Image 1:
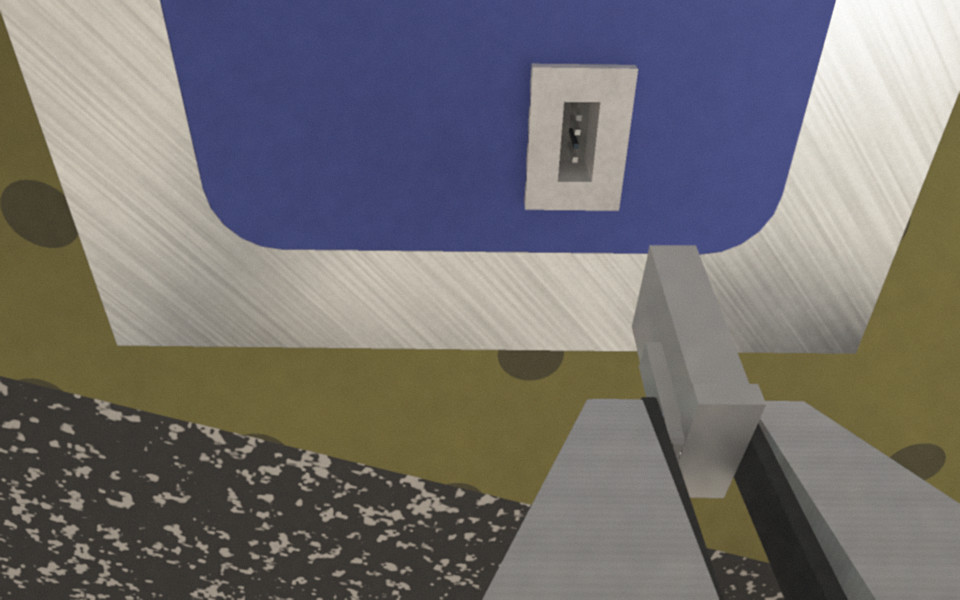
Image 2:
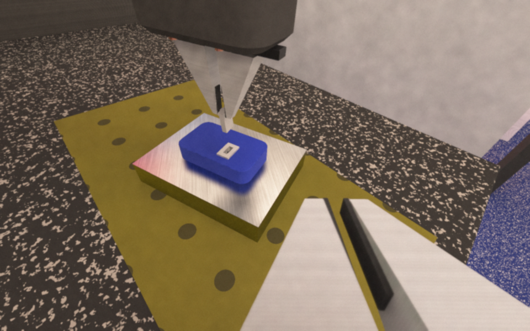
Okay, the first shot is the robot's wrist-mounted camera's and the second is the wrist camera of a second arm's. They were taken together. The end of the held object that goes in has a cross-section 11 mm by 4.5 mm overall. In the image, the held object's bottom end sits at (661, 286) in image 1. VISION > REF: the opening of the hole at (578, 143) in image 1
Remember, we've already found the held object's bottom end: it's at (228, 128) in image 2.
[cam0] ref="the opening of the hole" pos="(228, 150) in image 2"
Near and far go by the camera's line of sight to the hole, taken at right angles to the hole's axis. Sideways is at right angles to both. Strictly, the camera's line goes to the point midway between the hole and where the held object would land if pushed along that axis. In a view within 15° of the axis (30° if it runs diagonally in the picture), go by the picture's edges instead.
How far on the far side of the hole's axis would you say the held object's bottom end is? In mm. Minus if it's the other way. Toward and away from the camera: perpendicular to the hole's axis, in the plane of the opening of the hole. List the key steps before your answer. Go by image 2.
Image 2: tip at (228, 128), hole at (228, 150)
Image 1: tip at (661, 286), hole at (578, 143)
Let g be the gap along the axis, d the offset away from image 2's camera, and s the offset to the right in image 2
s ≈ 1.7 mm
In image 2 it looks 18.8 mm out along the axis: 0.76 g + 0.65 d = 18.8
In image 1 it looks 16.6 mm out along the axis: 0.37 g - 0.9 d - 0.24 s = 16.6
Solving: g = 30.3 mm, d = -6.5 mm
So: -6.5
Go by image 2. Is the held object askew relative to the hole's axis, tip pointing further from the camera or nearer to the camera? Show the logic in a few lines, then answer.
If it were straight, the held object would be seen about 55° from end-on
It's seen about 48° from end-on
Its tail end leans 55 - 48 = 7° nearer to the camera, so its tip points further from the camera
So: further
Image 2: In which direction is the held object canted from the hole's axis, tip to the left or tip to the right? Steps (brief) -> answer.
Tip at (228, 128)
20 mm back along its center line: (224, 110)
If it were straight, that would be at (226, 108)
The difference has a component of 2.2 px to the left
At about 1.24 px/mm, that's 2.2 / 1.24 = 1.8 mm
Its tail end leans asin(1.8 / 20) = 5° that way, so its tip points to the right
So: right
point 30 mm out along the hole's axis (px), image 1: (613, 248)
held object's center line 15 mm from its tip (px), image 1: (695, 399)
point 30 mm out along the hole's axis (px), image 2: (225, 124)
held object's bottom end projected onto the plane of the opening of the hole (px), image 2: (230, 154)
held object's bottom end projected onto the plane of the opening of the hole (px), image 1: (613, 172)
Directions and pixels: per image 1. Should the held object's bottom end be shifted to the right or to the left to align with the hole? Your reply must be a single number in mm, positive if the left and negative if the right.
+3.1
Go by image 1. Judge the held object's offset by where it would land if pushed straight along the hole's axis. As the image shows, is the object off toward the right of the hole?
Yes
